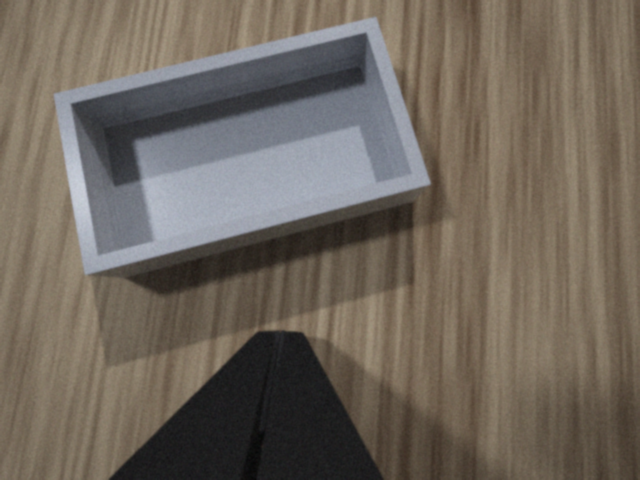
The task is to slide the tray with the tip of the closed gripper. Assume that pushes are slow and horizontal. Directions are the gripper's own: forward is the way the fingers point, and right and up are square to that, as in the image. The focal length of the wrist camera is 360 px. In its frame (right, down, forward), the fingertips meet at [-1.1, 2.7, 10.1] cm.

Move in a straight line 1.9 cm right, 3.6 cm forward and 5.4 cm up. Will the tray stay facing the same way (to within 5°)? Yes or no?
No
